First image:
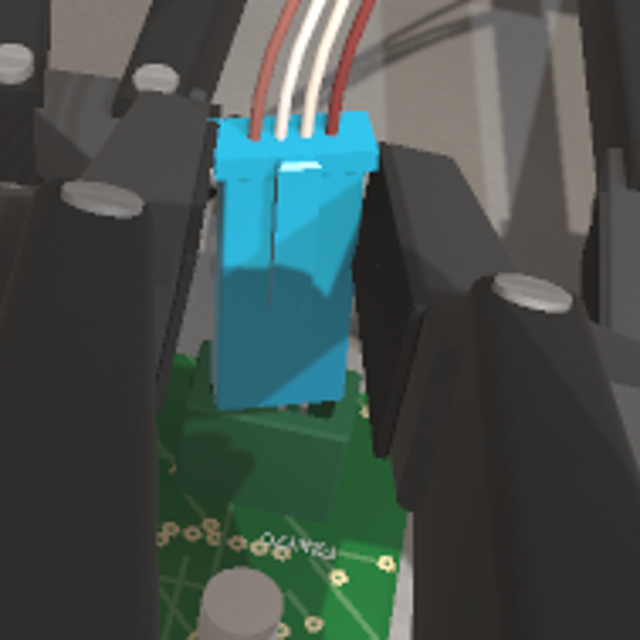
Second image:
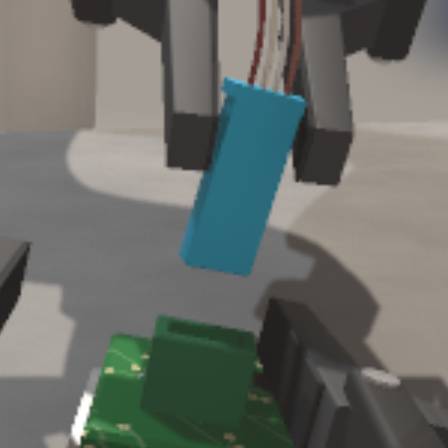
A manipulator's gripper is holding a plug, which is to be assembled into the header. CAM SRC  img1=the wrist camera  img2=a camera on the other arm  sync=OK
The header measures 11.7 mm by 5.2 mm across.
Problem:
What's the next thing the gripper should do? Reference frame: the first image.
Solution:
Tilt the plug's rear end 5° right, pivoting on its leading end. Turn it 19° clockwise, as seen from its rear end. Move the plug 8 mm to the far side. Then guide it straight in.
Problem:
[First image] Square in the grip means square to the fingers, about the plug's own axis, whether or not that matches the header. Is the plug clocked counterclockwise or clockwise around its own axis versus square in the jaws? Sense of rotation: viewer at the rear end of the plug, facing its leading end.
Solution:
Counterclockwise
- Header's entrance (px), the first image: (274, 386)
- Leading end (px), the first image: (277, 388)
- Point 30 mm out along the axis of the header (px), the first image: (321, 141)
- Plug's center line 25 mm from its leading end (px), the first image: (291, 167)
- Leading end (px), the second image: (213, 266)
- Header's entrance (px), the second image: (206, 332)
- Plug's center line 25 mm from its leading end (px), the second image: (261, 111)
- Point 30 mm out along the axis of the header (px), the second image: (248, 137)
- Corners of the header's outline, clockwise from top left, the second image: (169, 319), (243, 334), (244, 346), (167, 331)
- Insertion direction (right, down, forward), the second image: [-0.19, 0.94, 0.30]
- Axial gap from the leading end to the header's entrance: 8 mm
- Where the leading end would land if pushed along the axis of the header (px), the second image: (203, 315)
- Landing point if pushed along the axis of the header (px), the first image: (265, 449)
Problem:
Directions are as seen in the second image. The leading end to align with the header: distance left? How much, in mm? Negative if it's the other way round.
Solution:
-1
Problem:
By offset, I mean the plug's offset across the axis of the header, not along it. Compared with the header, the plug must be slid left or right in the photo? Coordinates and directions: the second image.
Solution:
Right
